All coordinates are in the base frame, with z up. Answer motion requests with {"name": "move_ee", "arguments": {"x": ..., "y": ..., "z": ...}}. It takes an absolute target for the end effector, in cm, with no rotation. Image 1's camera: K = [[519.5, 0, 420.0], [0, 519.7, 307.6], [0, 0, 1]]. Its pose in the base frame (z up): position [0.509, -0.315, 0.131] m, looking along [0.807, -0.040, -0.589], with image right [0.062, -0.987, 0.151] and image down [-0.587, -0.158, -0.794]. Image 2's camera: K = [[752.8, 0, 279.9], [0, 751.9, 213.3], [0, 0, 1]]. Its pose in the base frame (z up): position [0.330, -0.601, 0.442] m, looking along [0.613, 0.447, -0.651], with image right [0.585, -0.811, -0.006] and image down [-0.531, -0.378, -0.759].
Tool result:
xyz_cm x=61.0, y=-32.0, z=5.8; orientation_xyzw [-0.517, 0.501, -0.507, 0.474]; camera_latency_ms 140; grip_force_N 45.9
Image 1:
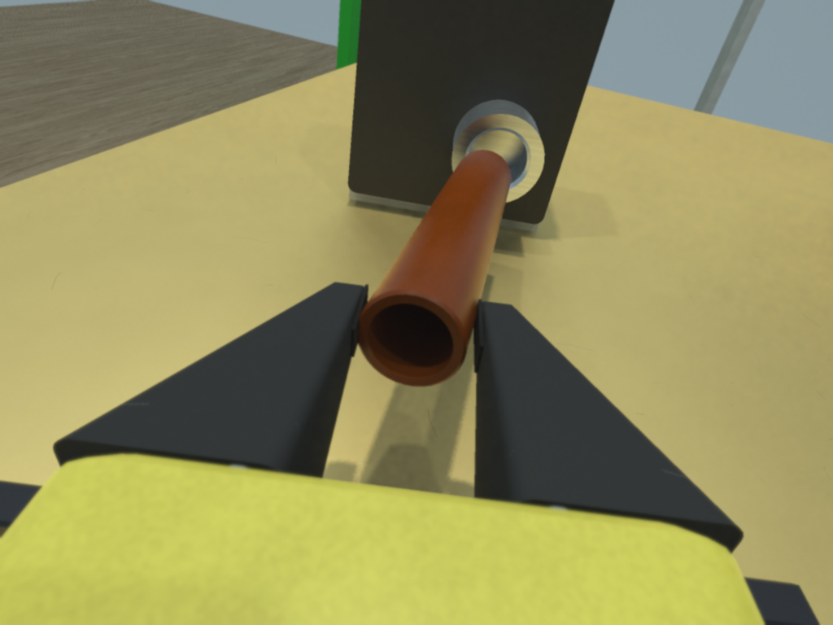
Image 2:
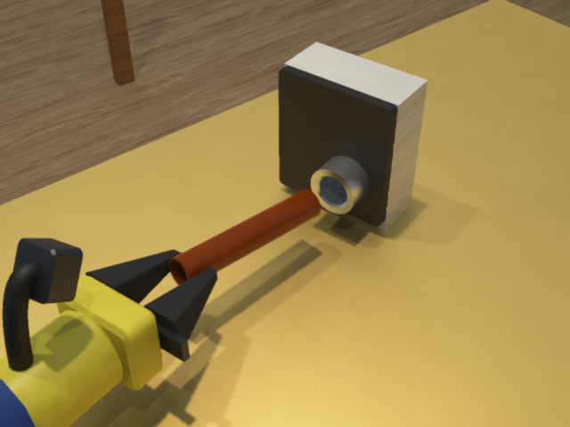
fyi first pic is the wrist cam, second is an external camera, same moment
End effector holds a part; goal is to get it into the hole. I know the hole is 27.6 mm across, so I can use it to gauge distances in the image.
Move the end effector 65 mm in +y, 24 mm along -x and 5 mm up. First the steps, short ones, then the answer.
Now at x=61.0, y=-32.0, z=5.8
Move by x=-2.4, y=6.5, z=0.5
x: 61.0 - 2.4 = 58.6
y: -32.0 + 6.5 = -25.5
z: 5.8 + 0.5 = 6.3
So: {"name": "move_ee", "arguments": {"x": 58.6, "y": -25.5, "z": 6.3}}
